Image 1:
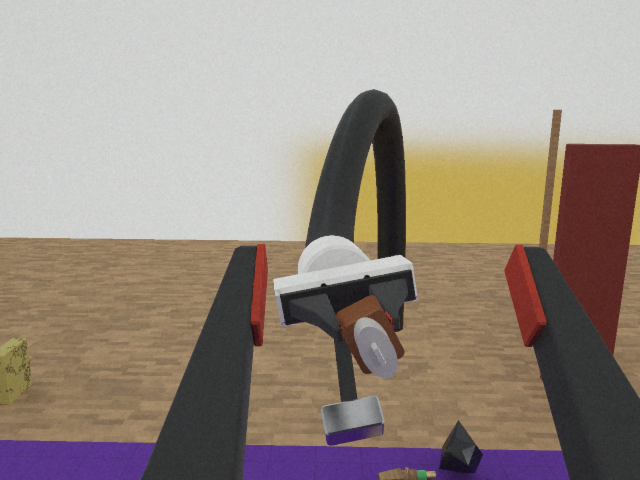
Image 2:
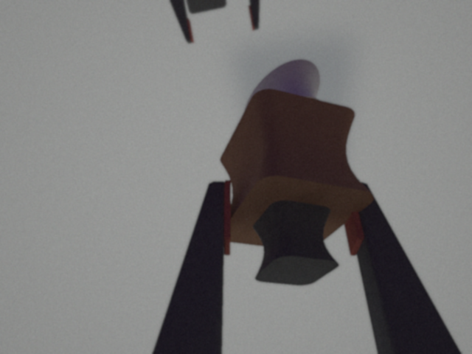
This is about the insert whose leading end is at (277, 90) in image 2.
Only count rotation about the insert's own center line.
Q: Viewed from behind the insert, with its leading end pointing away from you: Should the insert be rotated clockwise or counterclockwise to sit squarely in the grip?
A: Counterclockwise
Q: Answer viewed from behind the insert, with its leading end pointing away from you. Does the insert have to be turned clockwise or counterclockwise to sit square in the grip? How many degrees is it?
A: 18° counterclockwise
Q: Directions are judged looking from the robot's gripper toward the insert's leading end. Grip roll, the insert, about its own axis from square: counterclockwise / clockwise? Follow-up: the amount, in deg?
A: 18° clockwise
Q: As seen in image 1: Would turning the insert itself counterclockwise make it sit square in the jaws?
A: No
